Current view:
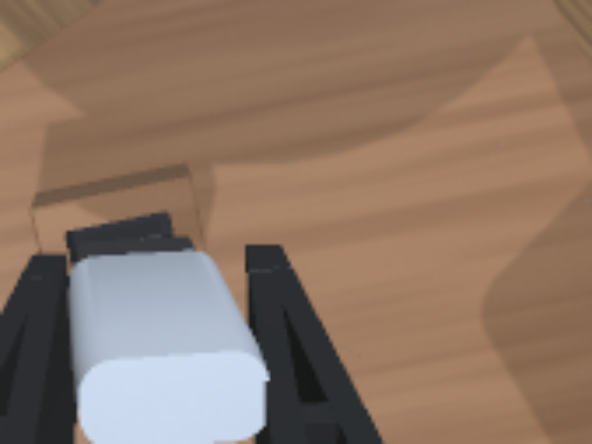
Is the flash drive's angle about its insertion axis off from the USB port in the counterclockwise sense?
No.
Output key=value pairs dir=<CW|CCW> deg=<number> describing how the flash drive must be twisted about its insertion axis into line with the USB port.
dir=CCW deg=9
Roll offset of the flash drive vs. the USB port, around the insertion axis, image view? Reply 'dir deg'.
cw 9
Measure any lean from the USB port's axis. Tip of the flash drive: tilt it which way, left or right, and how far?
3° to the right
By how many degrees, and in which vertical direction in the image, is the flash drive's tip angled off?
4° up
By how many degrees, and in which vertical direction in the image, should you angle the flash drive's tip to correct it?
4° down
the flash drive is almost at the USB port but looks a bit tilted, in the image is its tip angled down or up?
its tip is angled up.
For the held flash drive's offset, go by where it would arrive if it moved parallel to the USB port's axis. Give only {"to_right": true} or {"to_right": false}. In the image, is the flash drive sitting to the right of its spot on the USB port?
{"to_right": true}
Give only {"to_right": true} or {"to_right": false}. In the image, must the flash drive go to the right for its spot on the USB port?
{"to_right": false}
